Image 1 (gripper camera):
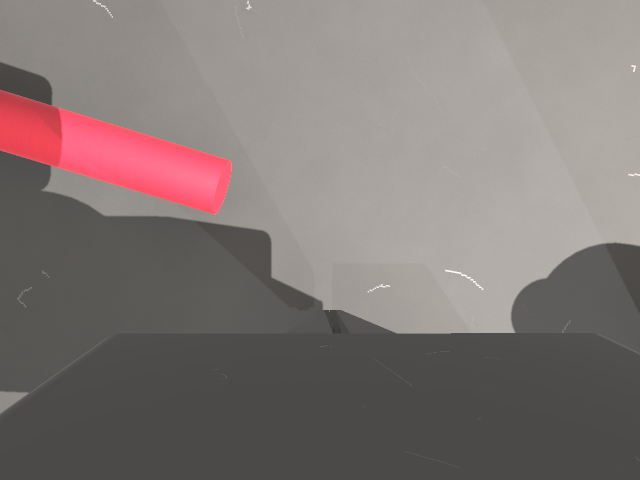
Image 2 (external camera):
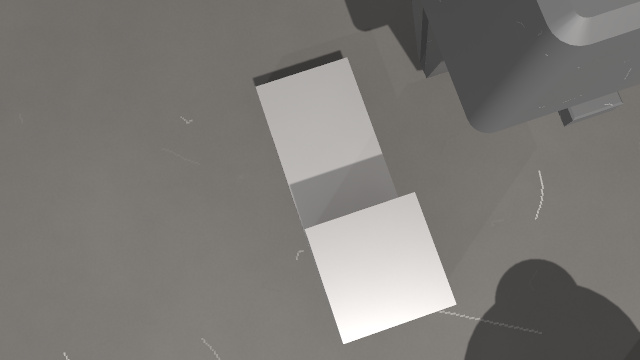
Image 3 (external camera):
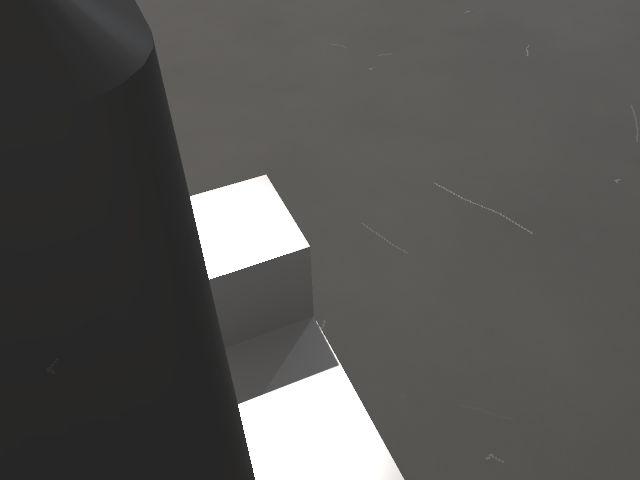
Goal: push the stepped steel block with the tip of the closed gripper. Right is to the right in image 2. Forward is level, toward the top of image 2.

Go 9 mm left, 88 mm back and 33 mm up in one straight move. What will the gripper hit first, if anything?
The stepped steel block
